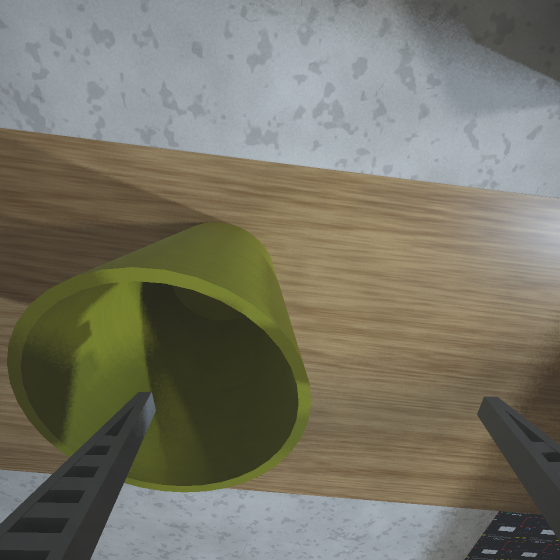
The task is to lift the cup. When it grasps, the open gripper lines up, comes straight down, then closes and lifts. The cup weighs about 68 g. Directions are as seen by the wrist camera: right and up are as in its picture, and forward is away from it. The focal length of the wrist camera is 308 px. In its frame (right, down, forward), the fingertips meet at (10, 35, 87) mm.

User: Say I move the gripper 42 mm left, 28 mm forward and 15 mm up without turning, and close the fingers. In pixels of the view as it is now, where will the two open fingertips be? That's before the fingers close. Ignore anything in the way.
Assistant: (72, 330) and (317, 333)

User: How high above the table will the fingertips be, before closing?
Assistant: 55 mm

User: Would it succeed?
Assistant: Yes

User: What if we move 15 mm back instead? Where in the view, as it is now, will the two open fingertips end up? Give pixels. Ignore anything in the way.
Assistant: (127, 426) and (522, 431)

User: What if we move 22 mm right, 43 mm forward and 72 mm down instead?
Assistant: (248, 530) and (466, 534)

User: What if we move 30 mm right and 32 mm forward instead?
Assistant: (264, 368) and (503, 371)
